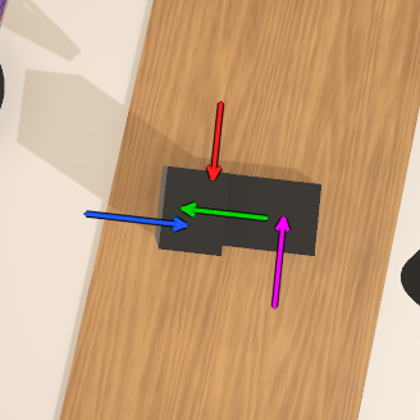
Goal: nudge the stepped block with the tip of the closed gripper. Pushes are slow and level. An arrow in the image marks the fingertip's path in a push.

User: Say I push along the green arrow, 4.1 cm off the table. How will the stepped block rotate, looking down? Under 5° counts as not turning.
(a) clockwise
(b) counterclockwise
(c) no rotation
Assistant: c
